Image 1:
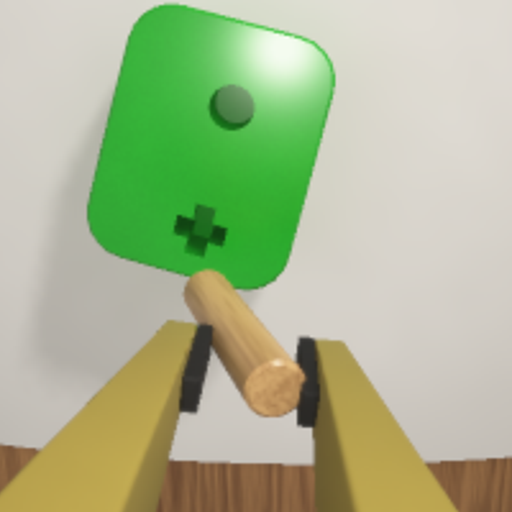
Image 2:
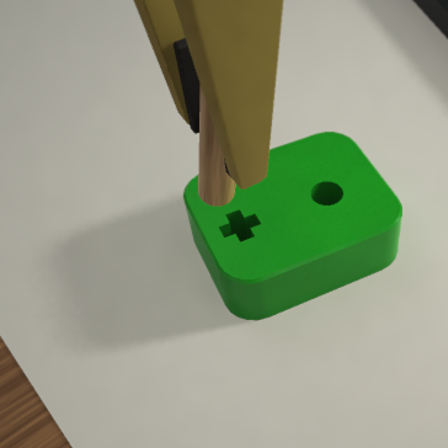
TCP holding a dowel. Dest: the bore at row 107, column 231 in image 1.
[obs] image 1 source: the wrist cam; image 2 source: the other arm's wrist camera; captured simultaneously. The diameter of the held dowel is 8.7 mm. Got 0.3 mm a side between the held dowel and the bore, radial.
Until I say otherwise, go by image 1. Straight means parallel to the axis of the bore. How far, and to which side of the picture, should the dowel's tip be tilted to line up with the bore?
17.3° to the right

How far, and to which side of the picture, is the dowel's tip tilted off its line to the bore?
17.3° to the left

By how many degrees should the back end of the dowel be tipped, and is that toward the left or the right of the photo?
17.3°, toward the left.

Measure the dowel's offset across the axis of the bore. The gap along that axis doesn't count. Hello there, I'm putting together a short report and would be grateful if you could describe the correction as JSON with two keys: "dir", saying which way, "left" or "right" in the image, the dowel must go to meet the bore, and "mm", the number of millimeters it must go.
{"dir": "right", "mm": 3.6}

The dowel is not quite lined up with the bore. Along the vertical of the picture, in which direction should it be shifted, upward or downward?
Upward

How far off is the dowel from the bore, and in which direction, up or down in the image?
32.1 mm down

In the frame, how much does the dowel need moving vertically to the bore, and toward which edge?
32.1 mm, toward the top edge

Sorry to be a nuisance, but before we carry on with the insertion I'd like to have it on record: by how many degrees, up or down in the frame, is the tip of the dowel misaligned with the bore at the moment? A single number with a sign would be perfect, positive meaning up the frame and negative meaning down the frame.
+1.5°
